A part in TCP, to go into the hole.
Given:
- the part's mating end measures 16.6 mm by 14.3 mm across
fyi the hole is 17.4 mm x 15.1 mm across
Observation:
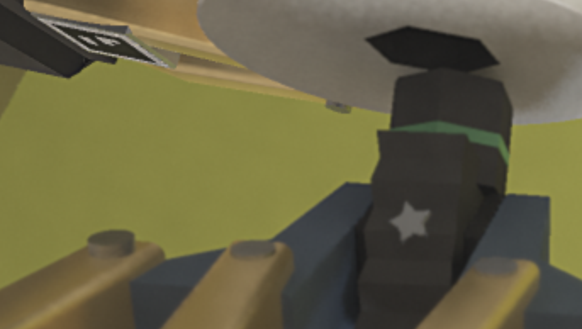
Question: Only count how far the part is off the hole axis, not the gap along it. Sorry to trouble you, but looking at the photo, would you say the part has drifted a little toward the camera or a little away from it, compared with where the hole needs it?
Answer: away
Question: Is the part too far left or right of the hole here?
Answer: right
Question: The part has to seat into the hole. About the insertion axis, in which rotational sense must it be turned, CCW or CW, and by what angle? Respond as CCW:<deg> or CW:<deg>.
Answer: CCW:8.1
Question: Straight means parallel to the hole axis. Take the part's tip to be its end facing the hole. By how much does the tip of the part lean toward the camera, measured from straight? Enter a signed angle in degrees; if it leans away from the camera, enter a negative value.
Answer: -2.9°
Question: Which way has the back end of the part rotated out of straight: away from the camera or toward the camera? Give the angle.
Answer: Toward the camera, 2.9°
